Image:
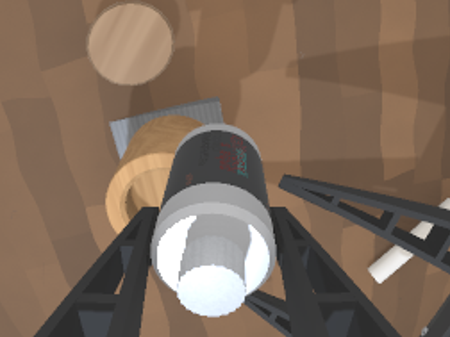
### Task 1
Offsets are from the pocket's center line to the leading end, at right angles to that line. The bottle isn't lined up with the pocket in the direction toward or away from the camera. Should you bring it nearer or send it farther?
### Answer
Farther

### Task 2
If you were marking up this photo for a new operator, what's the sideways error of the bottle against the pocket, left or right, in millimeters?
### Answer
Right, 19 mm

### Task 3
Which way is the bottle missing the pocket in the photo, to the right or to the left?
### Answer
It's missing it to the right.

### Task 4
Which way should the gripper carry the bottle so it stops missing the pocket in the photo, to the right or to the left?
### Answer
It should carry it to the left.
